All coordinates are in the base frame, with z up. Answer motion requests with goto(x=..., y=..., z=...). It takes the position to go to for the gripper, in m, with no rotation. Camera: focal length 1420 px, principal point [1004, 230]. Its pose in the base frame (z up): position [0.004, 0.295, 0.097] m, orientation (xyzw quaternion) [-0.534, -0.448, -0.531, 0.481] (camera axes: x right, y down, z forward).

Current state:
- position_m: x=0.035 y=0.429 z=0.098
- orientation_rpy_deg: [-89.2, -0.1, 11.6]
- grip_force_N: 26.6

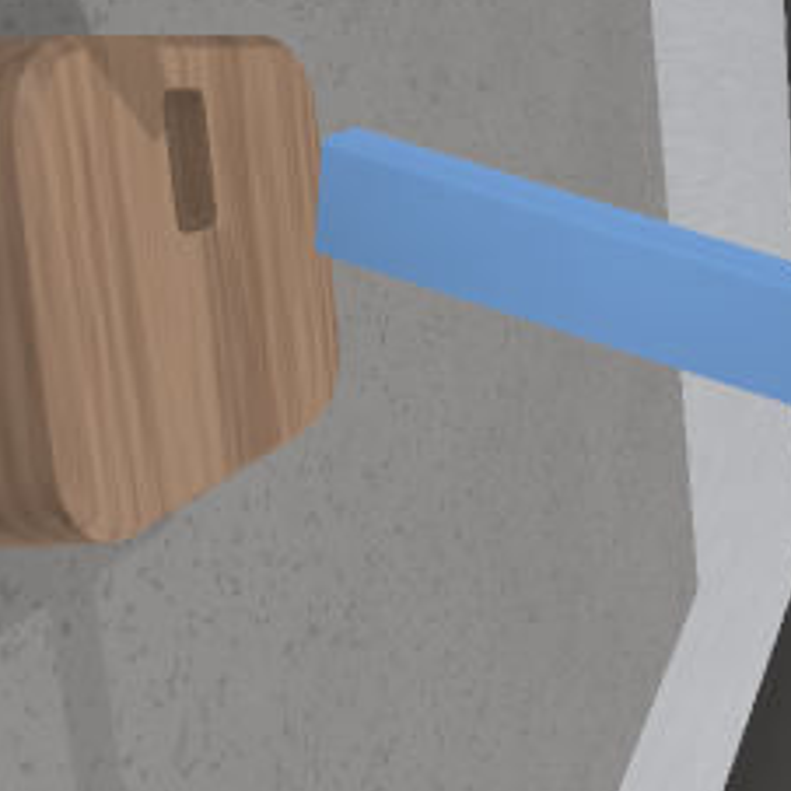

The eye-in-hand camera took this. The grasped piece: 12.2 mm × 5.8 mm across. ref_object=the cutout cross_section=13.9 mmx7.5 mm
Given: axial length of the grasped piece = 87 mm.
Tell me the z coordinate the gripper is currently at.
0.098 m
